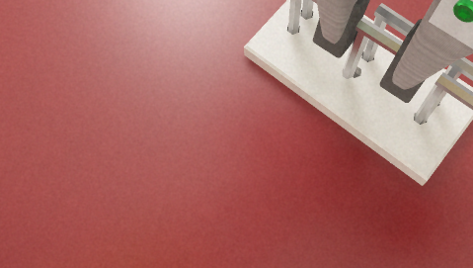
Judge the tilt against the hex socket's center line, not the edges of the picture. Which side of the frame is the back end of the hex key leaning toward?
Right

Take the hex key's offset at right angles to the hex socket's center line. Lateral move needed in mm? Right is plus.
2.0 mm

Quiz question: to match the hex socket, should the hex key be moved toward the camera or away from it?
Away from it

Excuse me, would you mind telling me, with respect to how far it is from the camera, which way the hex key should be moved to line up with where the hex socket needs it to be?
Farther from the camera

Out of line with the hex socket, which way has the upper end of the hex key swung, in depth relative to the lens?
Toward the lens

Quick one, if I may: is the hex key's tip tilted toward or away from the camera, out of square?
Away
